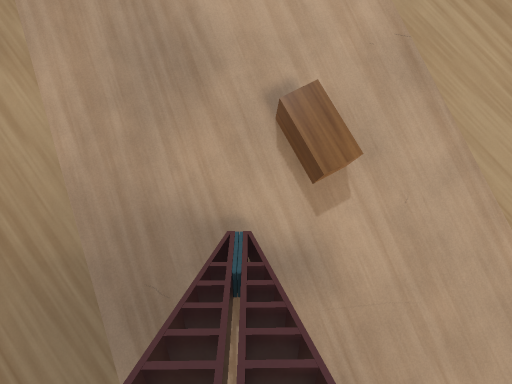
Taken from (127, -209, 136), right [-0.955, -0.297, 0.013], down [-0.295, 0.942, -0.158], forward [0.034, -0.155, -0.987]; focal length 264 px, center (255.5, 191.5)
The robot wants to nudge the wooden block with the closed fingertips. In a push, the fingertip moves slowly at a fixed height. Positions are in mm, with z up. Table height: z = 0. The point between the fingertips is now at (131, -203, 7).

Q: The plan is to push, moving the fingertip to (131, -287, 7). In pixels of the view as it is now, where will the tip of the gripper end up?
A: (288, 89)

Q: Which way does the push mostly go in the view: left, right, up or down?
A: up

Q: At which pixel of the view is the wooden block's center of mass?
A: (315, 134)

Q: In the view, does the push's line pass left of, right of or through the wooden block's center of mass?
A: Left of it

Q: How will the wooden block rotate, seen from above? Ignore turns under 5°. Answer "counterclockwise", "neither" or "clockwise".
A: clockwise

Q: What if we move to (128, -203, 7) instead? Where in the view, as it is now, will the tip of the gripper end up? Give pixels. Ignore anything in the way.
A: (245, 245)
